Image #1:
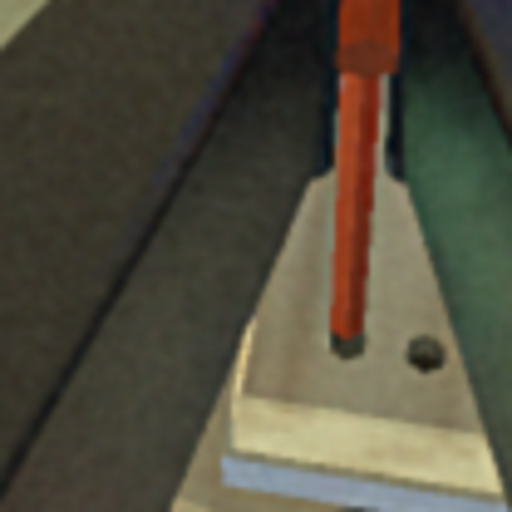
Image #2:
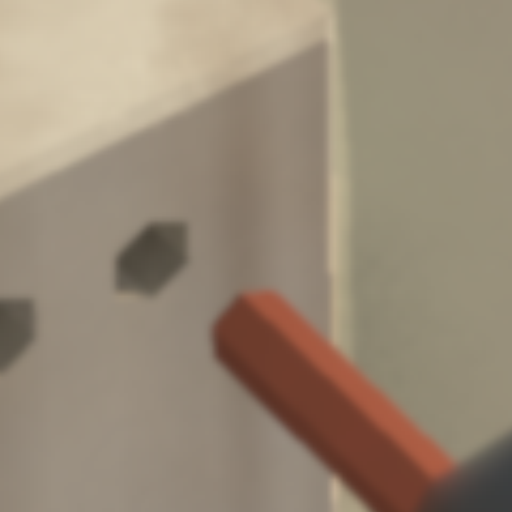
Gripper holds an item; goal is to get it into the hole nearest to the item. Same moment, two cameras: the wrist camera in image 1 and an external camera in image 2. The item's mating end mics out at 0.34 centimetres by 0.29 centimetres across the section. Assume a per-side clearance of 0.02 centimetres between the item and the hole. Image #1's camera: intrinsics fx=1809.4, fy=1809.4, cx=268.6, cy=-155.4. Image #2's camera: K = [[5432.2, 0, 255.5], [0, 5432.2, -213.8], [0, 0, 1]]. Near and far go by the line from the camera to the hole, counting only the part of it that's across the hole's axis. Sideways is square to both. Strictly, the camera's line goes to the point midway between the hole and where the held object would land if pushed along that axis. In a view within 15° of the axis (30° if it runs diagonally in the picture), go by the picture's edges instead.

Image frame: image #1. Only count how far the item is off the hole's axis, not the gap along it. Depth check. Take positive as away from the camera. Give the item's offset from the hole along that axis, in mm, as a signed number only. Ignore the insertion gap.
-1.1
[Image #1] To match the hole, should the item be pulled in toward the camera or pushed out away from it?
Pushed out
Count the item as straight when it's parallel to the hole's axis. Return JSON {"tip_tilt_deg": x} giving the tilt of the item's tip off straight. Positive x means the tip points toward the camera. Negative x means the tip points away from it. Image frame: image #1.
{"tip_tilt_deg": 3}
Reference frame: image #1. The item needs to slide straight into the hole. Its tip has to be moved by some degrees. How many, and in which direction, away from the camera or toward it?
3 degrees, away from the camera.
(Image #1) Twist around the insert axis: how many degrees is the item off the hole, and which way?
6°, counterclockwise
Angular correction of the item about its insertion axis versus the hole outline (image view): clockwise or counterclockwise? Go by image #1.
clockwise
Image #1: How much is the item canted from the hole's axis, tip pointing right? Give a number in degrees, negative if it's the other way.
0
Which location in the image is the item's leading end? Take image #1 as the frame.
(347, 323)
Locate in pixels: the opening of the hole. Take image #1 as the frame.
(347, 341)
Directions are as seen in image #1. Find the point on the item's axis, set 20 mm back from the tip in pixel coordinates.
(355, 193)
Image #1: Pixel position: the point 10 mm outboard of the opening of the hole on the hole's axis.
(349, 288)
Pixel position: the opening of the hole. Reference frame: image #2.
(152, 260)
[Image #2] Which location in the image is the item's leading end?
(240, 320)
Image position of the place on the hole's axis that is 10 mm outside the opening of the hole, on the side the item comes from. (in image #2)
(312, 404)
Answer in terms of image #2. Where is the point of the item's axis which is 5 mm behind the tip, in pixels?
(322, 400)
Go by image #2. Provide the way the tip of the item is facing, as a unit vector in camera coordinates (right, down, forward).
[-0.60, -0.52, 0.61]
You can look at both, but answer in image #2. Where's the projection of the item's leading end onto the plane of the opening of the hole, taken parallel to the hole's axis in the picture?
(149, 239)
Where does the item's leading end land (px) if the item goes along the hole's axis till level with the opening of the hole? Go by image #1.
(346, 352)
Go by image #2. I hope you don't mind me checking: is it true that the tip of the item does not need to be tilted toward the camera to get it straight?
Yes
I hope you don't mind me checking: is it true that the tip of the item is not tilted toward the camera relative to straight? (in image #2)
No
